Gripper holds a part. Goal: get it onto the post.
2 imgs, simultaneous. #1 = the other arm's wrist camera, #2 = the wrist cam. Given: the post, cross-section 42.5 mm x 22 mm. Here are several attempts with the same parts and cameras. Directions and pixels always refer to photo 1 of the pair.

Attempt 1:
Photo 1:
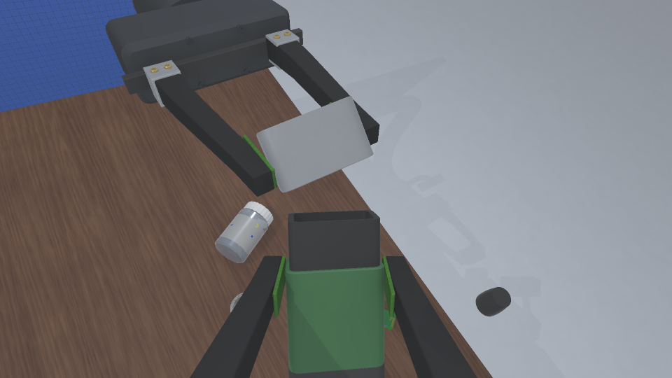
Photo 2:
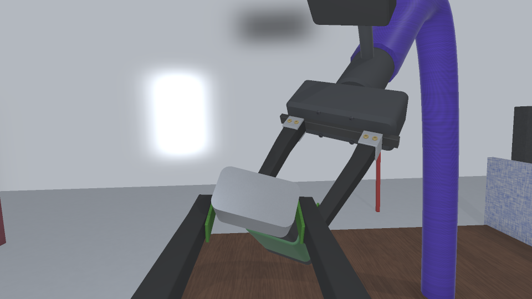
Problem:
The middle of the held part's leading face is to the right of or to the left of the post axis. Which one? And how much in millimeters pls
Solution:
Left, 3.0 mm
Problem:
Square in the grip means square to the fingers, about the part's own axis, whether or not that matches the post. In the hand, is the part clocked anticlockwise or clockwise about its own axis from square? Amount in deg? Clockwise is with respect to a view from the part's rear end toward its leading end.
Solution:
Clockwise, 13.8°
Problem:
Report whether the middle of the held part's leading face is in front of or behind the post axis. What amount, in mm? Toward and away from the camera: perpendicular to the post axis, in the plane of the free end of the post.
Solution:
Behind, 7.2 mm
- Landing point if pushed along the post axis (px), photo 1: (326, 213)

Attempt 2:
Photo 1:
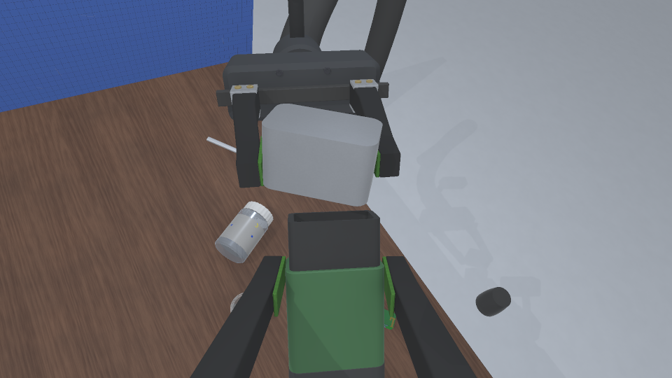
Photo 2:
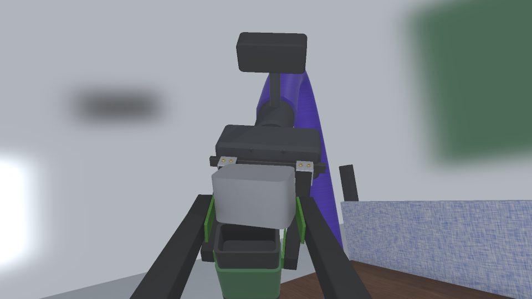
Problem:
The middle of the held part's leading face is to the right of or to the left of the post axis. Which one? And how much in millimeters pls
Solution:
Left, 5.9 mm
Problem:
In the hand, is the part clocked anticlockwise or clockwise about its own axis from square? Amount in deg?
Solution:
Clockwise, 19.3°
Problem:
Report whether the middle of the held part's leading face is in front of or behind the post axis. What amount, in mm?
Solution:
In front, 5.7 mm
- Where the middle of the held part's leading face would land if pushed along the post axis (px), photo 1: (320, 218)
